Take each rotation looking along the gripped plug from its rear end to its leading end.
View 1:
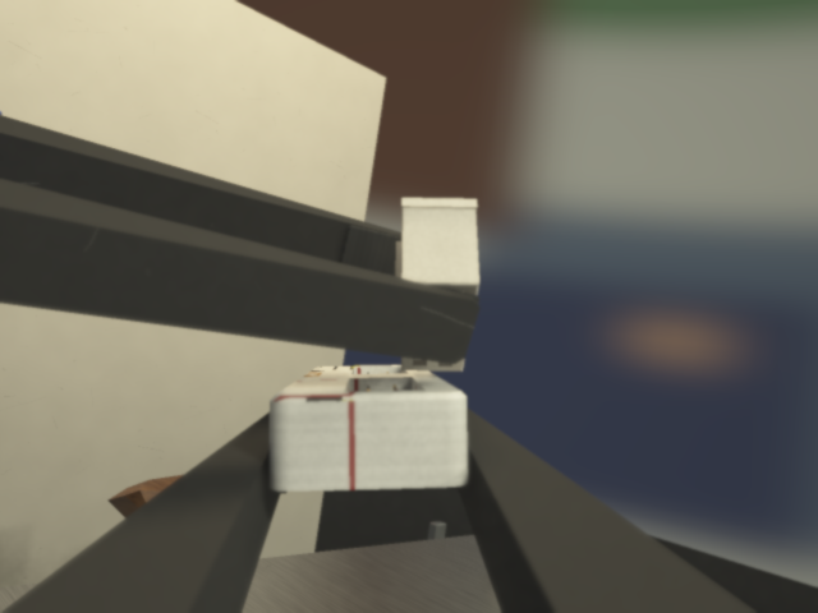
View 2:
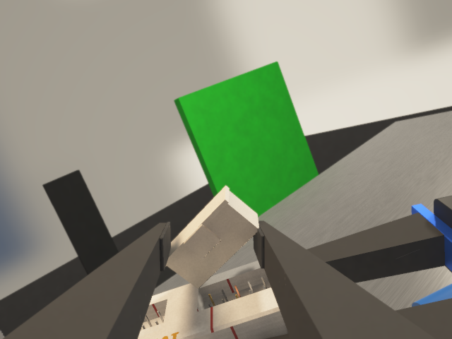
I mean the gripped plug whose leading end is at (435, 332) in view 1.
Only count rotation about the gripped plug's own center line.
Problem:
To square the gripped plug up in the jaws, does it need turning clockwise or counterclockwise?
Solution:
Counterclockwise
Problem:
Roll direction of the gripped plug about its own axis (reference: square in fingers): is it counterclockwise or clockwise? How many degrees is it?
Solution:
Clockwise, 5°
